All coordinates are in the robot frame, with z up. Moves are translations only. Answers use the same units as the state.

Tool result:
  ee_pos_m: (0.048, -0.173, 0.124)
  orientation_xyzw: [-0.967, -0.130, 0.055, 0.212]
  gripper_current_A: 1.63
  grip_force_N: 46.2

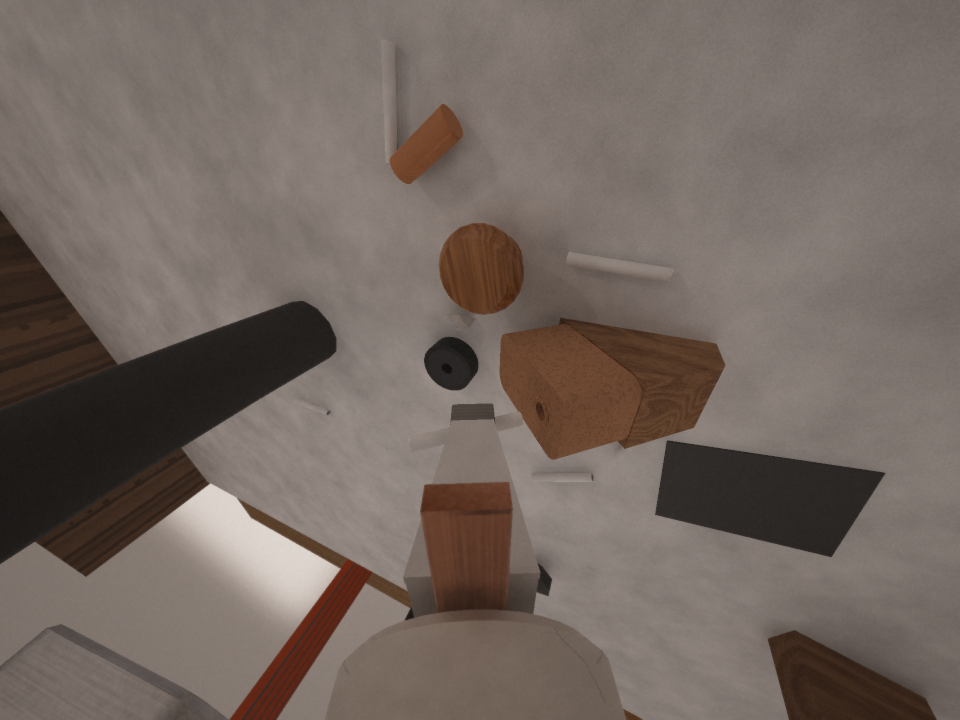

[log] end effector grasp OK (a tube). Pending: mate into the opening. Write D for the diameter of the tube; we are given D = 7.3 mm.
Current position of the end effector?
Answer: (0.048, -0.173, 0.124)
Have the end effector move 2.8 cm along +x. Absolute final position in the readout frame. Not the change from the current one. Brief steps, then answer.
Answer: Now at (0.048, -0.173, 0.124)
Move by (0.028, 0.000, 0.000)
x: 0.048 + 0.028 = 0.076
y: -0.173 + 0.000 = -0.173
z: 0.124 + 0.000 = 0.124
So: (0.076, -0.173, 0.124)
